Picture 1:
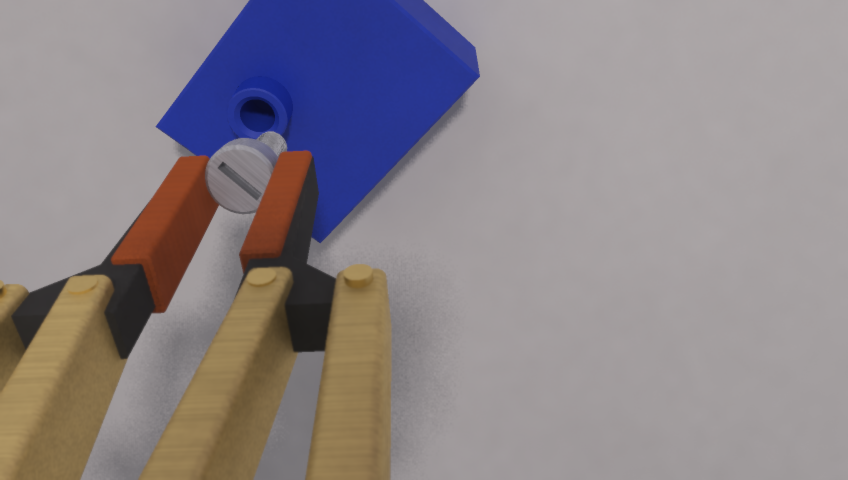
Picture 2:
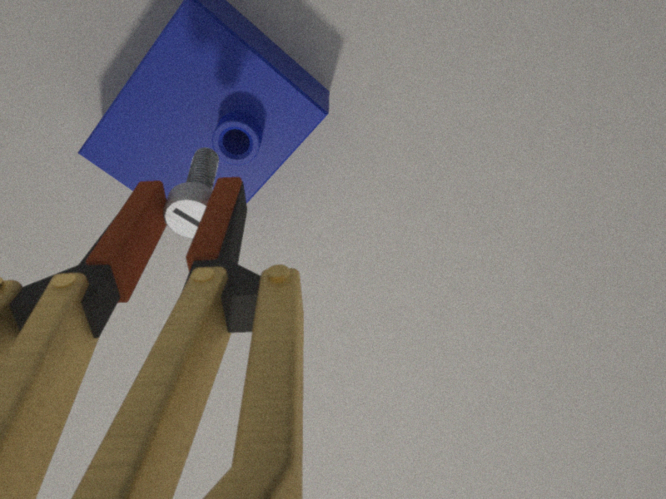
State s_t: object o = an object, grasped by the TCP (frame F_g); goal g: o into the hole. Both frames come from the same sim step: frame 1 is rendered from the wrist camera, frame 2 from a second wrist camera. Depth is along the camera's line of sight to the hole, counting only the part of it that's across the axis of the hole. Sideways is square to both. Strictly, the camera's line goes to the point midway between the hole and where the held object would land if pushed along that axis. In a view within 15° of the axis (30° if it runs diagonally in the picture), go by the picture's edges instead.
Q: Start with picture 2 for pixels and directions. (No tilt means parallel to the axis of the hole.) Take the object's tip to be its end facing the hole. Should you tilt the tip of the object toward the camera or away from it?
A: away
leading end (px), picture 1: (271, 146)
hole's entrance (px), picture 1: (256, 117)
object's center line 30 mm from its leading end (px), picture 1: (240, 180)
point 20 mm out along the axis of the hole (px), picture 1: (239, 149)
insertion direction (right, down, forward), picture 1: [0.00, -0.53, 0.85]
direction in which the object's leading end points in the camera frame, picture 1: [0.02, -0.36, 0.93]
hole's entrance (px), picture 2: (235, 143)
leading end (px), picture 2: (206, 157)
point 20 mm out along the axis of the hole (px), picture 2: (226, 167)
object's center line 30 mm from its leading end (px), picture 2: (190, 218)
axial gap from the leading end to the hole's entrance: 15.3 mm
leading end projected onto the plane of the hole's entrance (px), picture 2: (215, 139)
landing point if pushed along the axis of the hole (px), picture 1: (282, 122)
